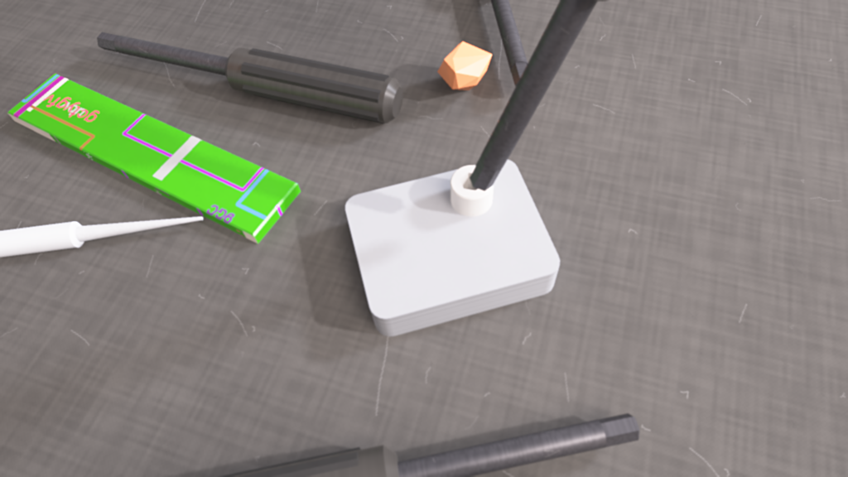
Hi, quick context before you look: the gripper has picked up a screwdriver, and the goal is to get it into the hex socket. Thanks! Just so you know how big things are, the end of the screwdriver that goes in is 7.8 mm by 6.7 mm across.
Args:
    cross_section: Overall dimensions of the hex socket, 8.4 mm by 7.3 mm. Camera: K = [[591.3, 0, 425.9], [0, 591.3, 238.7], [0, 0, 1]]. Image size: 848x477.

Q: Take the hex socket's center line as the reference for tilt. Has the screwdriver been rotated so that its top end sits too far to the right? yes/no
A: yes
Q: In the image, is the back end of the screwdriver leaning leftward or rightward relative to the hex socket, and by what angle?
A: Rightward, 19.0°
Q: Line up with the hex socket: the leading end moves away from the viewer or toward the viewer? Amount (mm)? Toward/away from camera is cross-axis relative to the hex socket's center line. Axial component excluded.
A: away, 8 mm
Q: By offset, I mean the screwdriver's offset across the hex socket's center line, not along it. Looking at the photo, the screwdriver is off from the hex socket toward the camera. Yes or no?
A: Yes
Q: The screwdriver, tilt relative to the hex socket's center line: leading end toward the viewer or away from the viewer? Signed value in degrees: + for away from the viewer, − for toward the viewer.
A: -7.6
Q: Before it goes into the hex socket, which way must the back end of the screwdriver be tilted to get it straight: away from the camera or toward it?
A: The back end must be tilted 7.6° toward the camera.
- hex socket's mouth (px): (471, 181)
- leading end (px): (480, 183)
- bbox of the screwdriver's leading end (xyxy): [470, 175, 489, 191]
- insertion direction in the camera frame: [0.05, 0.53, 0.85]
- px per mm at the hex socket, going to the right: 3.0
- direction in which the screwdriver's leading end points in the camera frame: [-0.29, 0.59, 0.75]
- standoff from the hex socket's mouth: 10 mm
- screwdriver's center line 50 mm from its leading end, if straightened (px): (485, 56)
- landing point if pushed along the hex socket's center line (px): (479, 201)
